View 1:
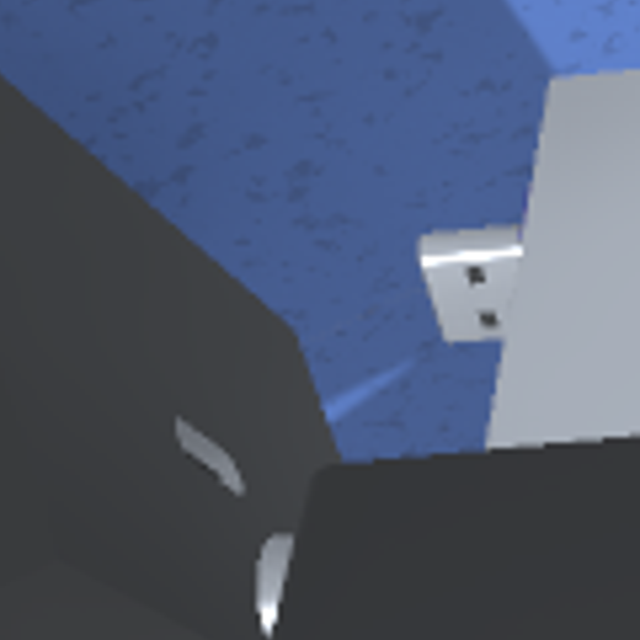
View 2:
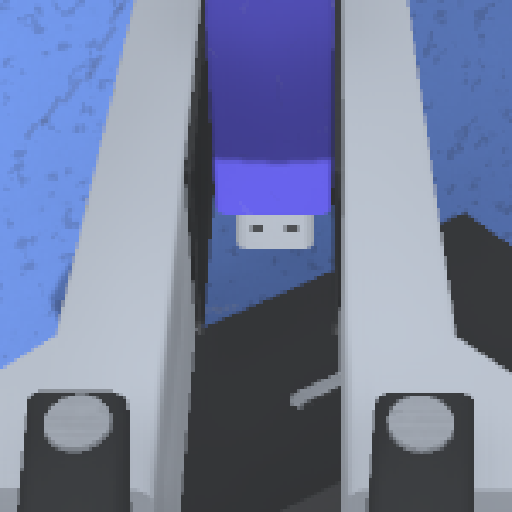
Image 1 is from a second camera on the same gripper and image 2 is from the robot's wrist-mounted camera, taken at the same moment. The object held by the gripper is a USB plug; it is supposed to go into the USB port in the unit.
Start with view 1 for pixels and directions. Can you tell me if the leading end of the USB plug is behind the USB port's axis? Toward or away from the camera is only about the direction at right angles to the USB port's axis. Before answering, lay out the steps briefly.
View 1: leading end at x=432, y=289, USB port at x=209, y=457
View 2: leading end at x=275, y=242, USB port at x=327, y=386
Let g be the gap along the axis, d the offset away from view 1's camera, and s the offset downward in view 1
s ≈ -3.3 mm
In view 1 it looks 16.8 mm out along the axis: 0.96 g + 0.27 d = 16.8
In view 2 it looks -1.2 mm across the axis (right is positive): 0.72 d + 0.69 s = -1.2
Solving: g = 17.1 mm, d = 1.5 mm
Answer: yes
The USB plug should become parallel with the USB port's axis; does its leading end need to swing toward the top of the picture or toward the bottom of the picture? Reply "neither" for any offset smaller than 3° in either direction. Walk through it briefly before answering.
Leading end at x=432, y=289
10 mm back along its center line: x=588, y=274
If it were straight, that would be at x=574, y=220
The difference has a component of 54.8 px toward the bottom of the picture
At about 15.92 px/mm, that's 54.8 / 15.92 = 3.4 mm
Its tail end leans asin(3.4 / 10) = 20° that way, so its leading end points toward the top of the picture
Answer: down
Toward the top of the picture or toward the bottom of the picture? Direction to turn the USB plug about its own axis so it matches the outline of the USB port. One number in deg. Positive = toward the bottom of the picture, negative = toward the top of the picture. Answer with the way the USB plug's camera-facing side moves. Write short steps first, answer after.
Across its leading end, its midline runs from x=417, y=239 to x=447, y=337
Matched to the USB port, that would run from x=415, y=263 to x=449, y=314
So it's rolled about 26° toward the top of the picture
Answer: 26
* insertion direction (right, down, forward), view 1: [-0.90, 0.44, 0.02]
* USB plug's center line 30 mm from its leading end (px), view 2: x=270, y=15
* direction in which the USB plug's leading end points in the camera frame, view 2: [-0.01, 0.75, 0.66]
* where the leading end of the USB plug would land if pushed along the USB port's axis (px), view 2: x=312, y=373
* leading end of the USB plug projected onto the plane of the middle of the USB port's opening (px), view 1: x=191, y=407
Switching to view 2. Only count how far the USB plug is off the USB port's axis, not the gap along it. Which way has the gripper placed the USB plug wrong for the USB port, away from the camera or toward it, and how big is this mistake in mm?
Away from the camera, 3.4 mm.
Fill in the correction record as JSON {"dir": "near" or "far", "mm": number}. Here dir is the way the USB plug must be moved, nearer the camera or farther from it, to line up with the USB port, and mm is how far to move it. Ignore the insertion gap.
{"dir": "near", "mm": 3.4}
